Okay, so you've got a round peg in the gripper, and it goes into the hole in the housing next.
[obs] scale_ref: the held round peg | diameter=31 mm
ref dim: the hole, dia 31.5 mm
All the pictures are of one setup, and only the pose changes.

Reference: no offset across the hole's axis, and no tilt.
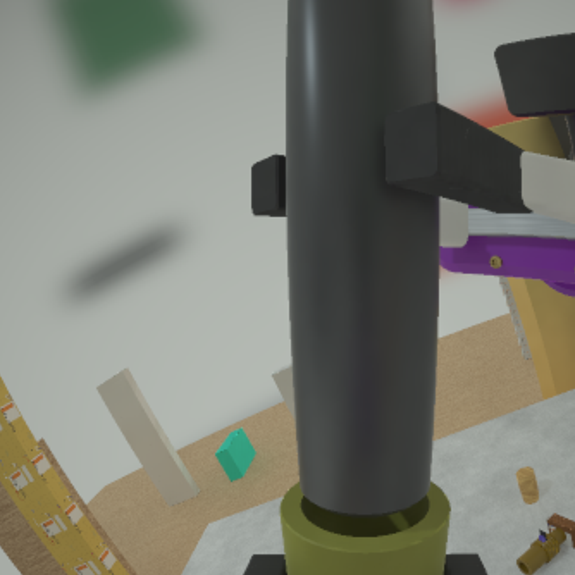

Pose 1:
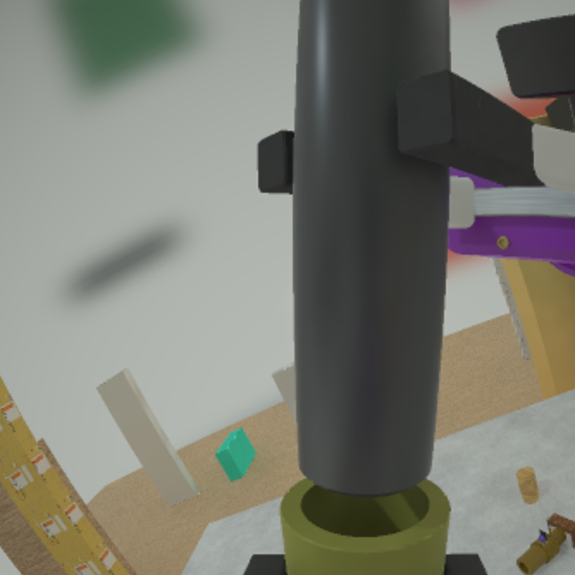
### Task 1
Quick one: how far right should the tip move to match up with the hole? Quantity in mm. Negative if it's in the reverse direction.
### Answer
0.0
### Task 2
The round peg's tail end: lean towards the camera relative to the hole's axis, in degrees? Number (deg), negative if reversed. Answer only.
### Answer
1
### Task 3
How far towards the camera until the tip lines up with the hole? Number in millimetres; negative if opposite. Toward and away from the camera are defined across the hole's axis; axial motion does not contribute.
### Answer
-0.1

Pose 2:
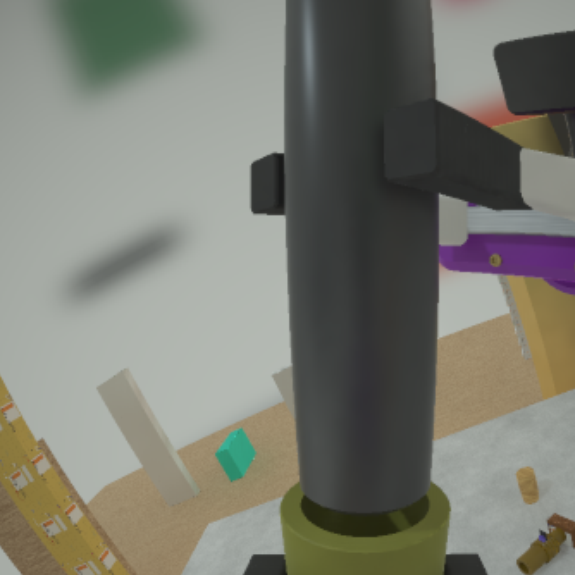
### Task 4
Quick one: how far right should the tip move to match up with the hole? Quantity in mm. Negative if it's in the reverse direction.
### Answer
-0.1
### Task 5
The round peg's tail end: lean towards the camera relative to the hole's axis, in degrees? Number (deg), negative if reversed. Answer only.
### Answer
0
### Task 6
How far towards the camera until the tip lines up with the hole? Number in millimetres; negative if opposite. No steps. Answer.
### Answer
-0.1

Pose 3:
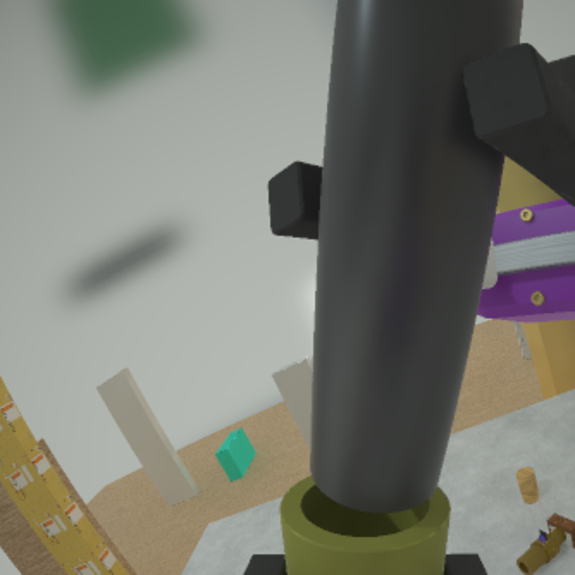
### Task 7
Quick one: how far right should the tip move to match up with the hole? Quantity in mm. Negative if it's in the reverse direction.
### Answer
-2.2
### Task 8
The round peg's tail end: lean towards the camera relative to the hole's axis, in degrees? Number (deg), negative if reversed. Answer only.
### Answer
13
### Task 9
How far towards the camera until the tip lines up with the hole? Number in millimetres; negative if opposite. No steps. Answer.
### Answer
2.0

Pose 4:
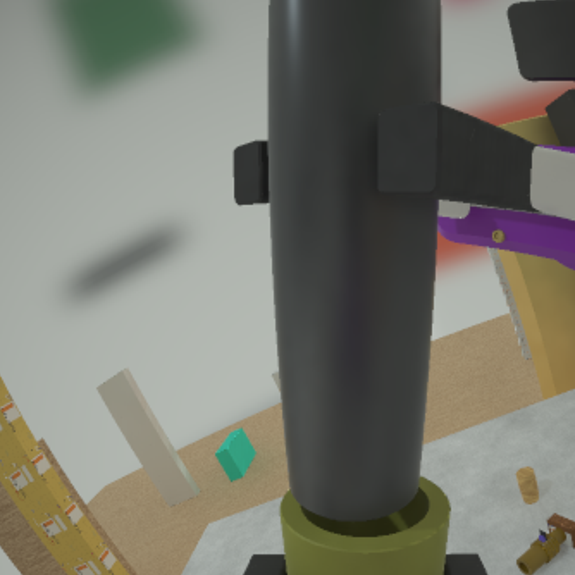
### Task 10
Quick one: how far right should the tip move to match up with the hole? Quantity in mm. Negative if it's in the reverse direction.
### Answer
2.6
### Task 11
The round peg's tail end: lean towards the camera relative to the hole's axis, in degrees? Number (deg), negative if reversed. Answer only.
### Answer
8
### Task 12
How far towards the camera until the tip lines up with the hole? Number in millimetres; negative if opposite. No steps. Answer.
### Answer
0.8

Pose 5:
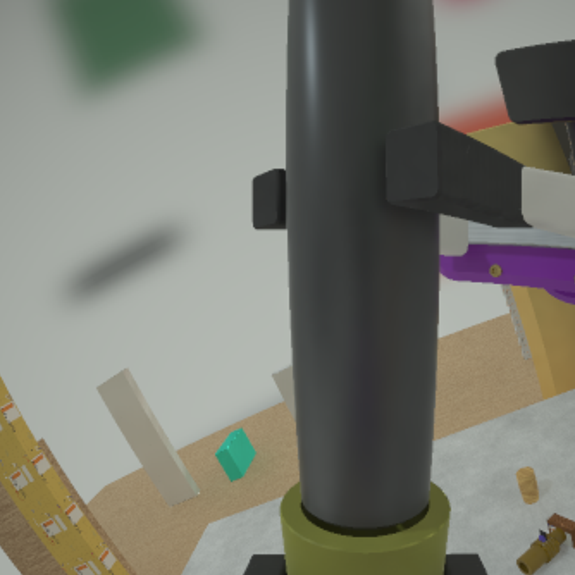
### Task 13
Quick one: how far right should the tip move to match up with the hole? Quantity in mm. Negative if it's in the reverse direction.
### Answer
-0.1
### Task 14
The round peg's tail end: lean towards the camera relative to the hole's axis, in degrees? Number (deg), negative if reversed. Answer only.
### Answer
0
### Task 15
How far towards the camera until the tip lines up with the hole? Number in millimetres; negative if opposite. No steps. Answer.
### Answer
0.2

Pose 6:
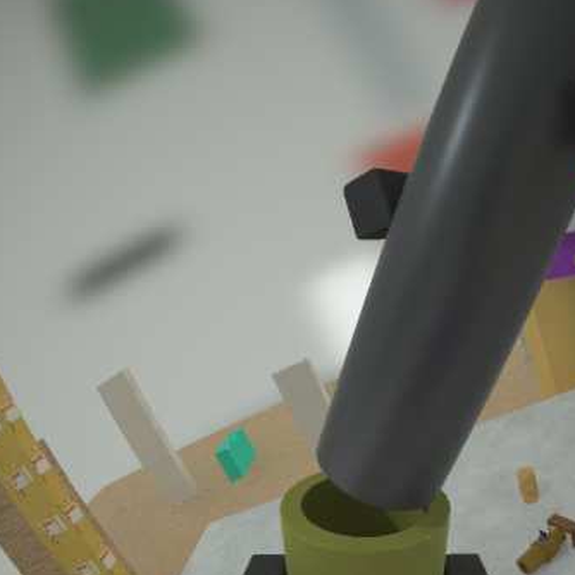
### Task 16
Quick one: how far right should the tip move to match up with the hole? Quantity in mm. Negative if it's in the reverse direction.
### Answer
-2.8
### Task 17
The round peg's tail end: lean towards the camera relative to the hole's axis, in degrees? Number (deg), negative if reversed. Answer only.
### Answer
10
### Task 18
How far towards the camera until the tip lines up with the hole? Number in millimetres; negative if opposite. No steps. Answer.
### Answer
1.4

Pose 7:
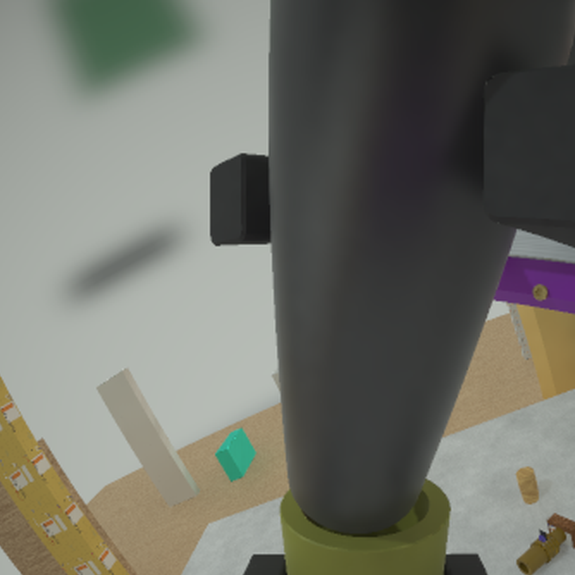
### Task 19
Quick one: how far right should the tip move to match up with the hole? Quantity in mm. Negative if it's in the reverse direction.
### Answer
2.4
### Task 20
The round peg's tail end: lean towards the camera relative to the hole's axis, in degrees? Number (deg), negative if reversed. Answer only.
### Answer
32
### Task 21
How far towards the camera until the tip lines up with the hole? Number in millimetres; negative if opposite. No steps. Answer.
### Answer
-1.4
